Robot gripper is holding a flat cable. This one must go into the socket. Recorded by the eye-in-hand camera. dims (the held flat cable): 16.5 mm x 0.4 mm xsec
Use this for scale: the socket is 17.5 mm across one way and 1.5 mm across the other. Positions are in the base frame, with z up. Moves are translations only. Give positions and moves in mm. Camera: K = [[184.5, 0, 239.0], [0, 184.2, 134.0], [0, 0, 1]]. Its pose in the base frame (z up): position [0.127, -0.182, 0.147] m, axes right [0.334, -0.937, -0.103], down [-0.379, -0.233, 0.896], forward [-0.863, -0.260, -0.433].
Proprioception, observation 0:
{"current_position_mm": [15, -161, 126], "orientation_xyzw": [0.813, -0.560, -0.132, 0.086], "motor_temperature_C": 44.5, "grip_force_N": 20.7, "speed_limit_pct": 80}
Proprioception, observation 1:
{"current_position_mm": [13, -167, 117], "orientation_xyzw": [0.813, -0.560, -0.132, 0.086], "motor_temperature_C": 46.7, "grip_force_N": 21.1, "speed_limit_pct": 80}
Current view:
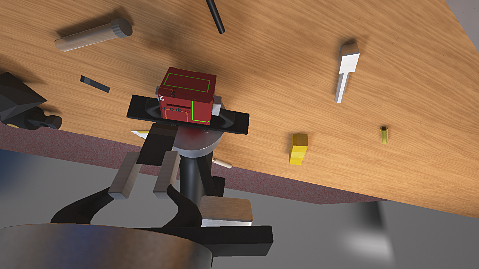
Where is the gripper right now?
[13, -167, 117]
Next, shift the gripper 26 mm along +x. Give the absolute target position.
[39, -167, 117]
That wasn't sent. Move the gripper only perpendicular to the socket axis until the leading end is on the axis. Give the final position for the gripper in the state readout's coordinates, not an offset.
[13, -171, 117]
